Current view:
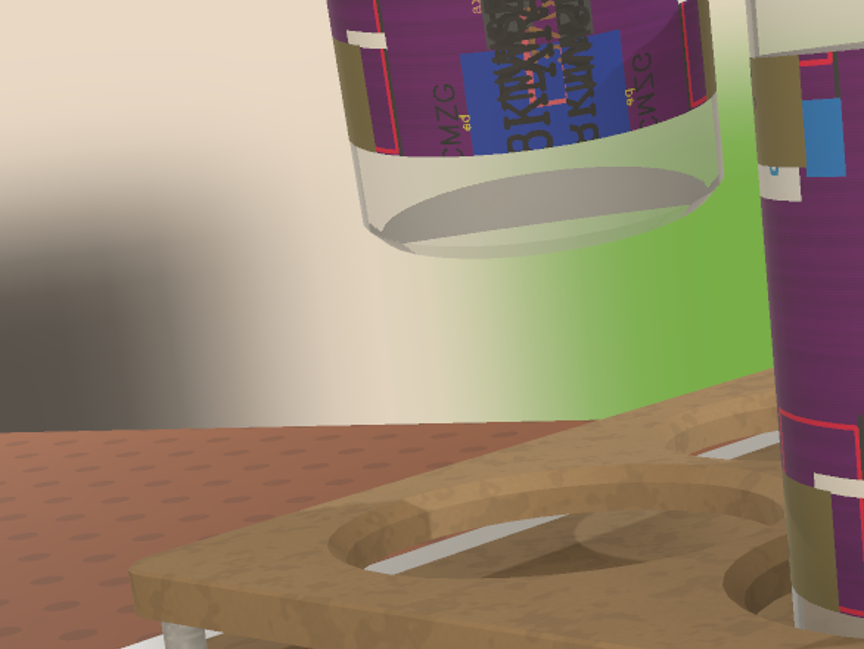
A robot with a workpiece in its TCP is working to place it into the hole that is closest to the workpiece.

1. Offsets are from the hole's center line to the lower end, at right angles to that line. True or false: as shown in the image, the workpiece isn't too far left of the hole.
True

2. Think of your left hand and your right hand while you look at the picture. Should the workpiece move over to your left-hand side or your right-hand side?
It should move over to the left-hand side.

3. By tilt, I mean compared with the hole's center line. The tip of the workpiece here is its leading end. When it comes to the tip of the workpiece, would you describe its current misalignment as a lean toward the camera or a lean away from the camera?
Away

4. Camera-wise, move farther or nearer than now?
Nearer
